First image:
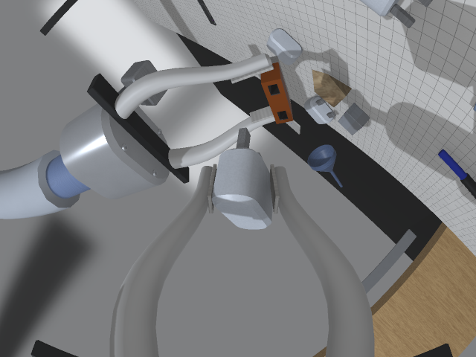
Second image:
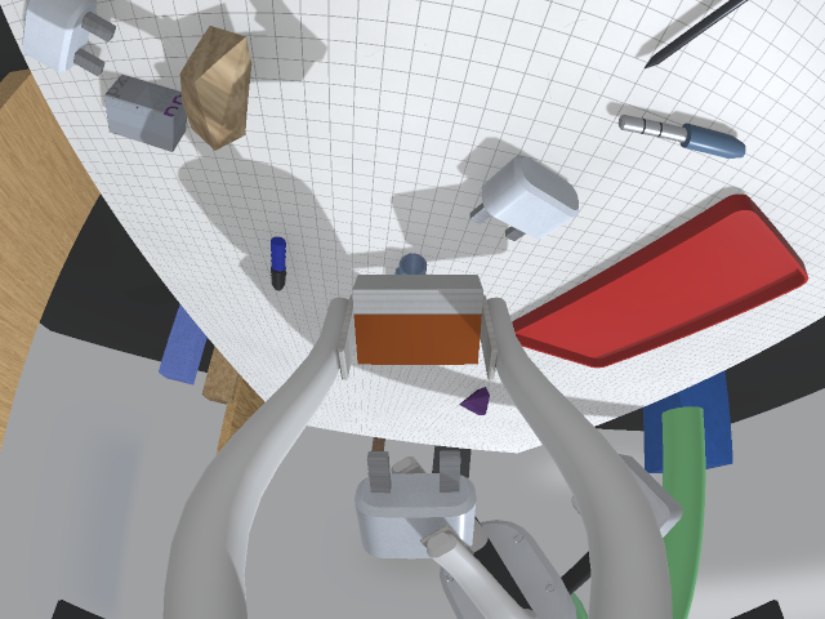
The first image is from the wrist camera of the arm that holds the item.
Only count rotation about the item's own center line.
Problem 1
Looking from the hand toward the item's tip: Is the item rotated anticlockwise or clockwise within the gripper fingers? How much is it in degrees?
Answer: 20 deg anticlockwise

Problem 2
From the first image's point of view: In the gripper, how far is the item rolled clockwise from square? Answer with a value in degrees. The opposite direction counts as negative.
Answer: -20

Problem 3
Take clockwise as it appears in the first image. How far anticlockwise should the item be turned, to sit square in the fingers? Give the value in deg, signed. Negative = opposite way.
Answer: -20

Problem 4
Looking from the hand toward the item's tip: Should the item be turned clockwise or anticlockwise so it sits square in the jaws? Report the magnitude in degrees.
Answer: 20 deg clockwise
